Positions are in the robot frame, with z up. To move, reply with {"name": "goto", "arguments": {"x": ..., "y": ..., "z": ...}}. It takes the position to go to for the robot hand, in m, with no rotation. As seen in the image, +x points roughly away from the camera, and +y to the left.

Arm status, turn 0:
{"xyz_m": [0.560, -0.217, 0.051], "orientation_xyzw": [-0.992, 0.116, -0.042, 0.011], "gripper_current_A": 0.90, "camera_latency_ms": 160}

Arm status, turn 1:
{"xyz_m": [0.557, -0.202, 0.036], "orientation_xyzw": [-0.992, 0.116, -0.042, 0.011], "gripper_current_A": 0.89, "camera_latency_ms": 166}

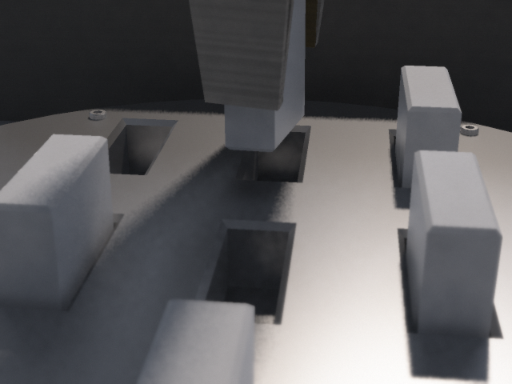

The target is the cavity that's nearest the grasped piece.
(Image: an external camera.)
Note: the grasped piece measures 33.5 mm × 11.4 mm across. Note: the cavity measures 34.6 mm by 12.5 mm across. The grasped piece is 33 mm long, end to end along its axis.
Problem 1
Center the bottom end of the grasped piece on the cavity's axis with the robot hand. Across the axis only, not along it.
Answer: {"name": "goto", "arguments": {"x": 0.558, "y": -0.204, "z": 0.036}}

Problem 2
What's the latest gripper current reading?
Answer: 0.89 A

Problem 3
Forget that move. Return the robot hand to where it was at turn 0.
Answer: {"name": "goto", "arguments": {"x": 0.560, "y": -0.217, "z": 0.051}}
